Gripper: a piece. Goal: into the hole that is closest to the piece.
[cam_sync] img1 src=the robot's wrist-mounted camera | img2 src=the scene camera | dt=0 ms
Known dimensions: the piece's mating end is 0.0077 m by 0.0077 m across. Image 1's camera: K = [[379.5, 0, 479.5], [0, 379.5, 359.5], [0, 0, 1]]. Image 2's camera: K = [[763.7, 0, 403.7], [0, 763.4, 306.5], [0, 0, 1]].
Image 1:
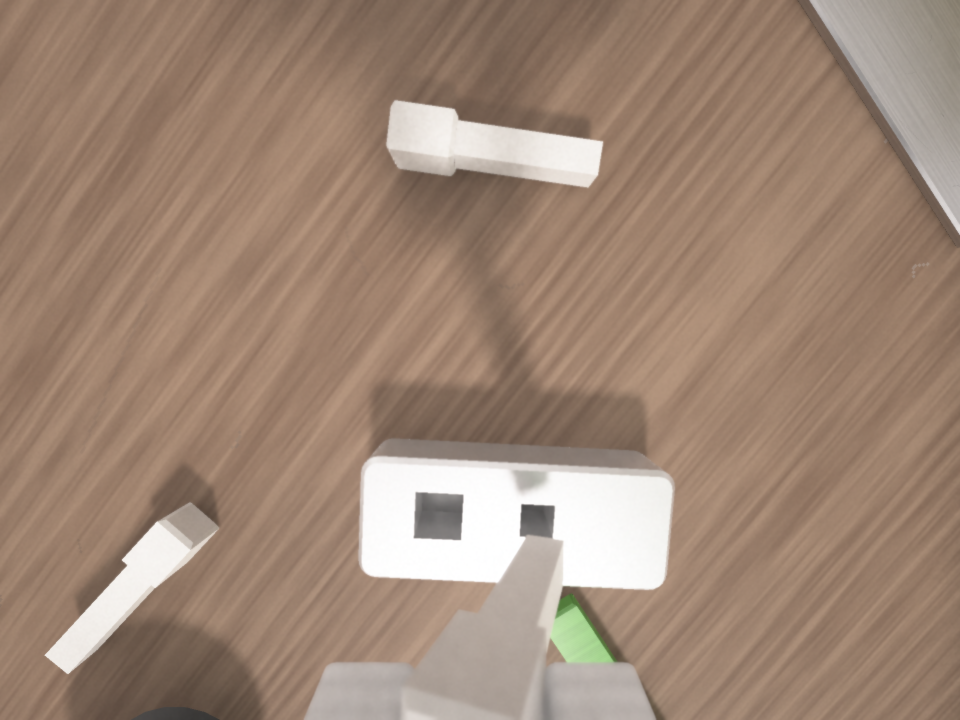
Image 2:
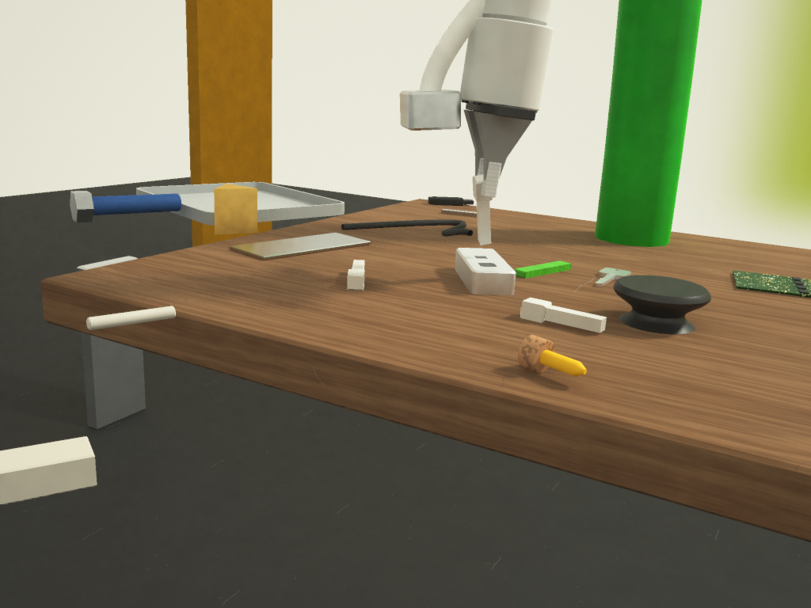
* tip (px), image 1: (545, 556)
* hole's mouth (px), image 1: (537, 521)
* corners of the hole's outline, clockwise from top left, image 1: (520, 503), (555, 505), (553, 538), (518, 537)
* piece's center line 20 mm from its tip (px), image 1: (525, 604)
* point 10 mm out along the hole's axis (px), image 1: (544, 545)
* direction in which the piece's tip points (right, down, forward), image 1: [0.31, 0.12, 0.94]
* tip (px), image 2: (484, 241)
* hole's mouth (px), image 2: (480, 257)
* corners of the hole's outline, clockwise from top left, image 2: (474, 255), (485, 256), (487, 258), (476, 258)
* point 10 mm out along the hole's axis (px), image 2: (482, 243)
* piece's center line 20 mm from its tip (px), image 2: (483, 216)
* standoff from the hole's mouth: 11.3 mm
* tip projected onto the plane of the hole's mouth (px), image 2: (483, 257)
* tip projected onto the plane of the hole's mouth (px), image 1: (536, 528)
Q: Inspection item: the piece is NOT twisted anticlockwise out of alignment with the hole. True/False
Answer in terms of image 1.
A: False
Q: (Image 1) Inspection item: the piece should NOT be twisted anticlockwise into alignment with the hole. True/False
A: True
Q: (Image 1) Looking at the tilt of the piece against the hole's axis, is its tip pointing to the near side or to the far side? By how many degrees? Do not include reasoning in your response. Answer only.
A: 17° to the far side
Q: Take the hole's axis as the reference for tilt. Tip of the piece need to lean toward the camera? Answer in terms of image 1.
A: Yes
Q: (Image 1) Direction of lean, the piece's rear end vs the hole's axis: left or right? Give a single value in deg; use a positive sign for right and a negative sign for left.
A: -14
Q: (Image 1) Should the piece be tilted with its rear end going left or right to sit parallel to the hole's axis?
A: right
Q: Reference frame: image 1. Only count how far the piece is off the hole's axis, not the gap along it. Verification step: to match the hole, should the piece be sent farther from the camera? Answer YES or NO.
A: NO
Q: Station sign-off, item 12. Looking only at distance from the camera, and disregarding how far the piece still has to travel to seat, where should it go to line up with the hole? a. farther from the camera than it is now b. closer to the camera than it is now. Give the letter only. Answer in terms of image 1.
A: b
